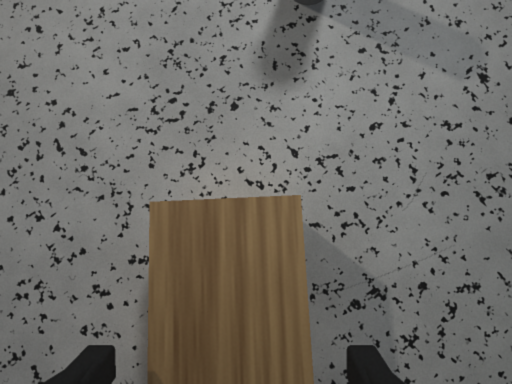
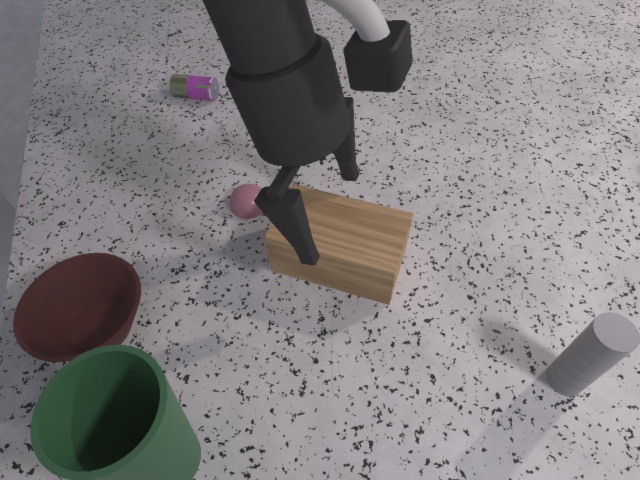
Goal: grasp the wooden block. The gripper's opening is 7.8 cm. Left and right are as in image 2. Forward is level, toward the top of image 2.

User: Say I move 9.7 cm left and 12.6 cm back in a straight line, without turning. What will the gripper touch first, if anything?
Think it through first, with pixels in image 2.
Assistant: Path of the gripper's tip: (332, 215) to (178, 375)
Height above the table: 5.9 cm to 5.9 cm
After 11.1 cm, a finger hits the cup at (130, 346).
Answer: The cup
